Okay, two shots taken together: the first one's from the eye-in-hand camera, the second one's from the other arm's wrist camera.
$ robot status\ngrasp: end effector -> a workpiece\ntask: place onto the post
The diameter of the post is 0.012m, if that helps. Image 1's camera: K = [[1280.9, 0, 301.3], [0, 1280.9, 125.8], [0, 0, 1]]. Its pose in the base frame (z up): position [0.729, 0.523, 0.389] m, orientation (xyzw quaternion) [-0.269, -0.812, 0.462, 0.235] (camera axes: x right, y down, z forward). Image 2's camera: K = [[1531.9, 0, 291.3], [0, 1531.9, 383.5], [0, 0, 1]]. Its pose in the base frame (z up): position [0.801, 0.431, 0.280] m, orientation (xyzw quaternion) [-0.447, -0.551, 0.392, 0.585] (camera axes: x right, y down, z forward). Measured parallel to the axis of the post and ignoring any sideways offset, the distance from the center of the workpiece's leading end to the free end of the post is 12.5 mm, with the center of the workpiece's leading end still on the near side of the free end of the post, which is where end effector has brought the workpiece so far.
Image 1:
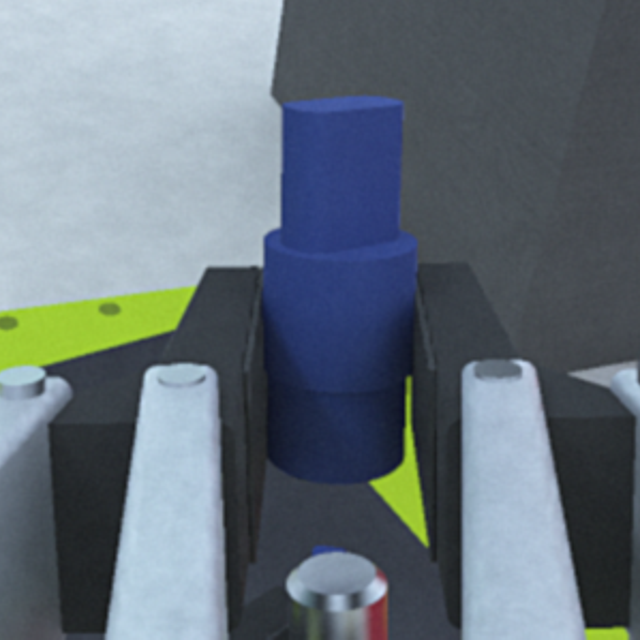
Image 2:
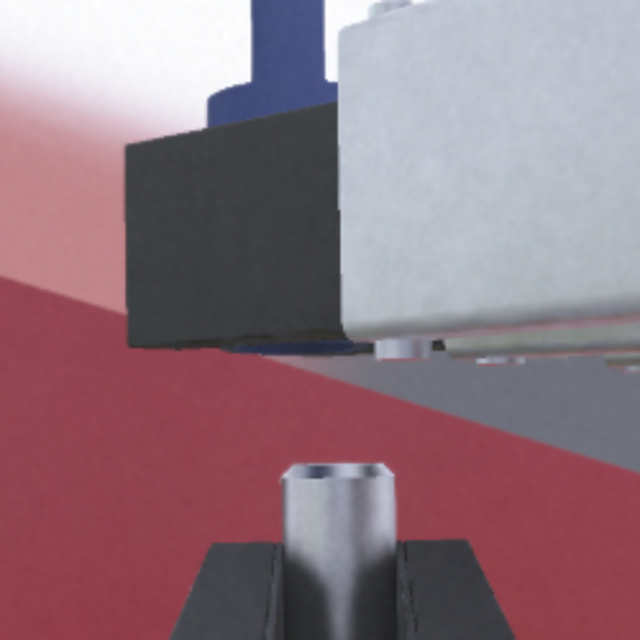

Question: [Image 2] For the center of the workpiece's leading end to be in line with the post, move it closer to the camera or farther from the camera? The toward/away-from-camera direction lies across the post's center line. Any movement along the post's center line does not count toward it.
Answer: Closer
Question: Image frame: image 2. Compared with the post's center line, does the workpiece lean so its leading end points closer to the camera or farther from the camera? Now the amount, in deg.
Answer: 3° closer
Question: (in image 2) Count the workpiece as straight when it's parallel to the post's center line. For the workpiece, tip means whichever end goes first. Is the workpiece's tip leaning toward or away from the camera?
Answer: It's leaning toward the camera.
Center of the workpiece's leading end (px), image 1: (335, 454)
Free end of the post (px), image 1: (336, 573)
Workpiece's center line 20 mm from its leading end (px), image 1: (339, 296)
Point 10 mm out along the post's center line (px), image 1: (335, 496)
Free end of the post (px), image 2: (337, 464)
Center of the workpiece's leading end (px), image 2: (294, 347)
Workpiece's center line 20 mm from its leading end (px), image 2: (290, 165)
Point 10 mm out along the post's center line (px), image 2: (335, 369)
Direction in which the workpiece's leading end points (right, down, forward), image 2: [0.02, 1.00, -0.08]
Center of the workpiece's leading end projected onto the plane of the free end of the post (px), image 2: (296, 464)
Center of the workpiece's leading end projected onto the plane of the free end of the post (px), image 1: (337, 548)
